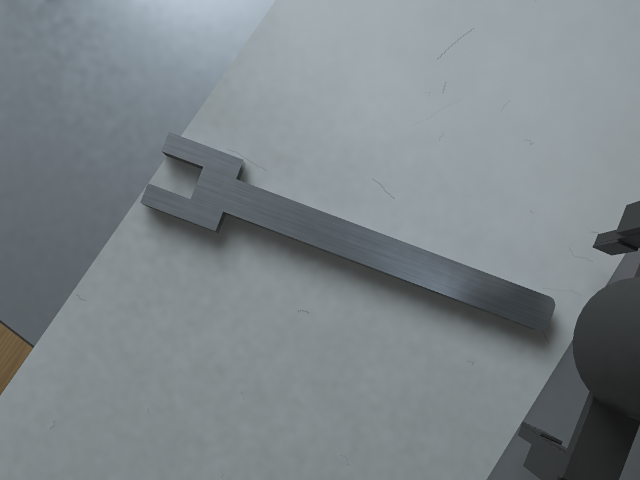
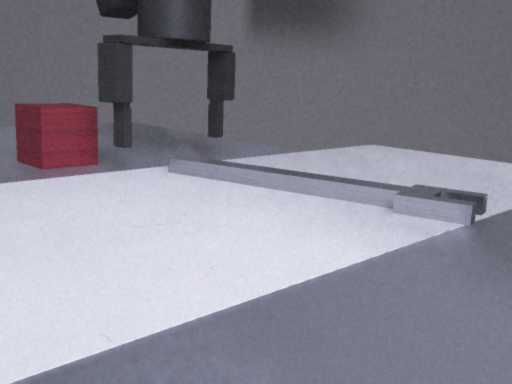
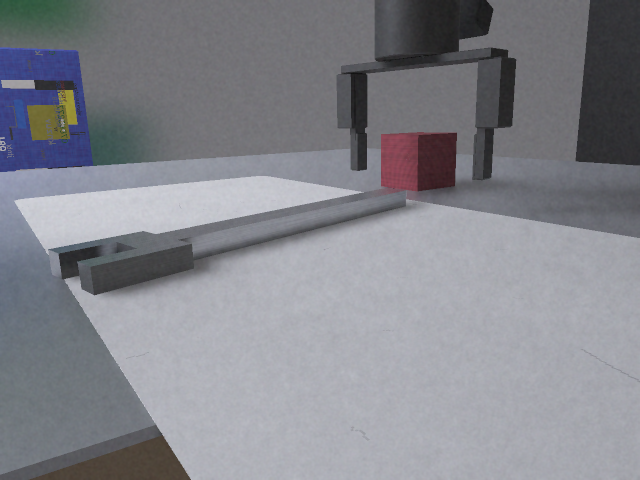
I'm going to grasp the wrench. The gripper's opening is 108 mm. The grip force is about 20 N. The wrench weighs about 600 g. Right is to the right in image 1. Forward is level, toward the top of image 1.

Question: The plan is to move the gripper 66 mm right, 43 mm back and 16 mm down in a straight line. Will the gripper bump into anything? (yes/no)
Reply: yes
